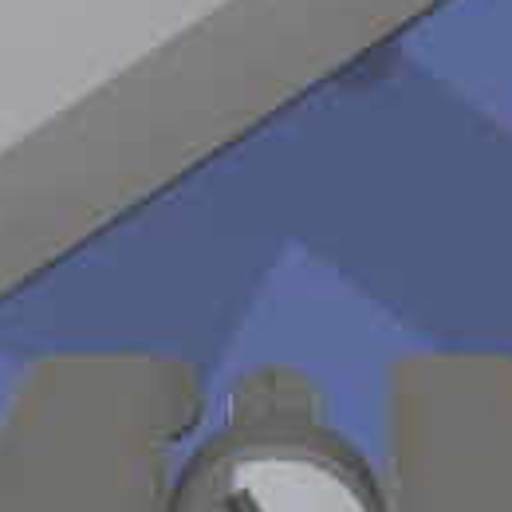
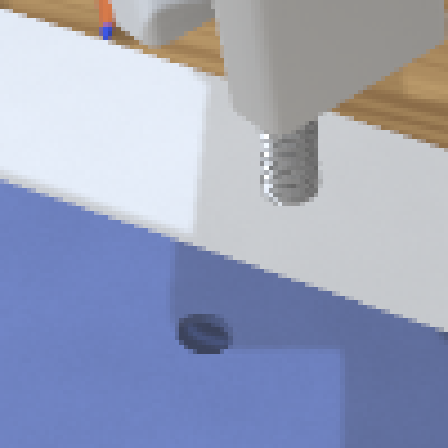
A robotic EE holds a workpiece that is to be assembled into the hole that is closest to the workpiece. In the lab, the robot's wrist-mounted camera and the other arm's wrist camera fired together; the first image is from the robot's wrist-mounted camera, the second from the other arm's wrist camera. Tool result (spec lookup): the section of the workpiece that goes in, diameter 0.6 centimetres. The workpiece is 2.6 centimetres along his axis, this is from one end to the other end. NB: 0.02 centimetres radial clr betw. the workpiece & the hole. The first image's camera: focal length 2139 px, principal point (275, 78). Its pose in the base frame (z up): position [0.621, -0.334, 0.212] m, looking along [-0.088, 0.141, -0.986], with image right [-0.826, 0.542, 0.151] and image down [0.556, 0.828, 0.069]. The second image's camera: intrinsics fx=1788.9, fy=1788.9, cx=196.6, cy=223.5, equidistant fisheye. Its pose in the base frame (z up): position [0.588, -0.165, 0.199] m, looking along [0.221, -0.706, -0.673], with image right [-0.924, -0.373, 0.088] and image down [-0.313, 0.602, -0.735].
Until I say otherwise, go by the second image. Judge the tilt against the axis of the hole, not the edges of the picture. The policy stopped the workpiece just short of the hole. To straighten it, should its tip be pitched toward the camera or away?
Its tip should be pitched away from the camera.
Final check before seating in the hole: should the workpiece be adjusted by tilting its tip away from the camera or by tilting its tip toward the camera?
It should be adjusted by tilting its tip 4.0° away from the camera.
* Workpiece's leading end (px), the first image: (275, 407)
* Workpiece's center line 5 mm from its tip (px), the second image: (289, 148)
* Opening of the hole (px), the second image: (205, 333)
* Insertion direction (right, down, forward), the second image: [-0.09, 0.73, 0.67]
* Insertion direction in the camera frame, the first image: [-0.15, -0.07, 0.99]
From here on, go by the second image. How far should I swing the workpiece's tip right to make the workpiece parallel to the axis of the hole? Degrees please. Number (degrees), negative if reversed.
-8.6
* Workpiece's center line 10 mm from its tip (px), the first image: (275, 457)
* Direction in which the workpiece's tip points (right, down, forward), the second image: [0.05, 0.79, 0.61]
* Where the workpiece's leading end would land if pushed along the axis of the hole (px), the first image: (228, 338)
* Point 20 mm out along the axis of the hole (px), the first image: (190, 468)
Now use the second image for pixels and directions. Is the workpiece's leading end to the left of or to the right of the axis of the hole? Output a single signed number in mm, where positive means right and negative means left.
6.7
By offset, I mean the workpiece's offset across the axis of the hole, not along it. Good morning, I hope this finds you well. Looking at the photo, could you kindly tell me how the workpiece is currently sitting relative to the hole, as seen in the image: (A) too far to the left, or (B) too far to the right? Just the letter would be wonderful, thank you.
B
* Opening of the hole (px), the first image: (160, 400)
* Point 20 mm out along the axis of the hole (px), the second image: (222, 198)
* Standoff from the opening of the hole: 23.2 mm
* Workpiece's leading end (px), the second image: (290, 189)
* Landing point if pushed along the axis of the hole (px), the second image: (264, 347)
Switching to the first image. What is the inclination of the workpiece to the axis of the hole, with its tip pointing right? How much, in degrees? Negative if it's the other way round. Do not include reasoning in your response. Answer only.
8.7
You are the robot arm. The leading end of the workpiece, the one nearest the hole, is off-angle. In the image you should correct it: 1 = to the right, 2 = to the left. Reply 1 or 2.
2
